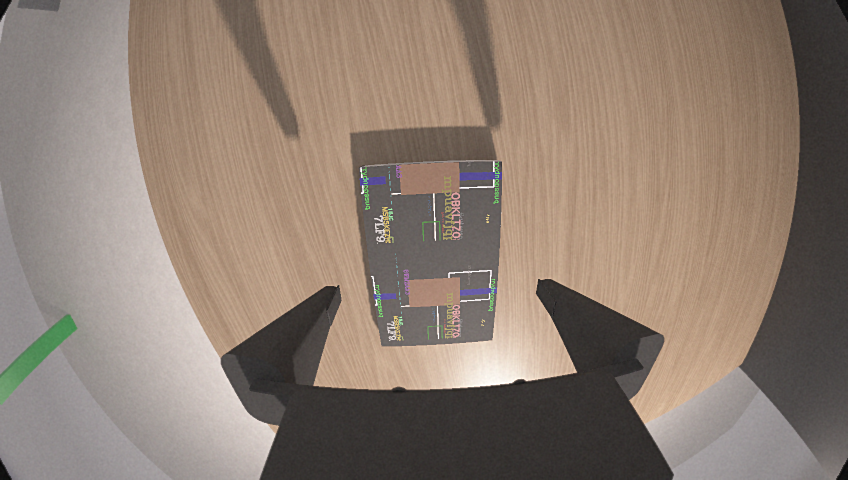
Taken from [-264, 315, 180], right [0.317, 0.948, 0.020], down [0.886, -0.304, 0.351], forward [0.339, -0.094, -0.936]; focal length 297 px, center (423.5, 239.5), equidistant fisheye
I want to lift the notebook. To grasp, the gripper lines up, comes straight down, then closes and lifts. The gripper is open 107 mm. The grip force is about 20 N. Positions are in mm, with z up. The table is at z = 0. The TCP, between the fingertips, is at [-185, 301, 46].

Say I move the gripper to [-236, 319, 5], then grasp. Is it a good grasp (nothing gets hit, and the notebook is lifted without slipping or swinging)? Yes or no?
Yes

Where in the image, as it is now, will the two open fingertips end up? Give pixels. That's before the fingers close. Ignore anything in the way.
[350, 179] and [524, 176]
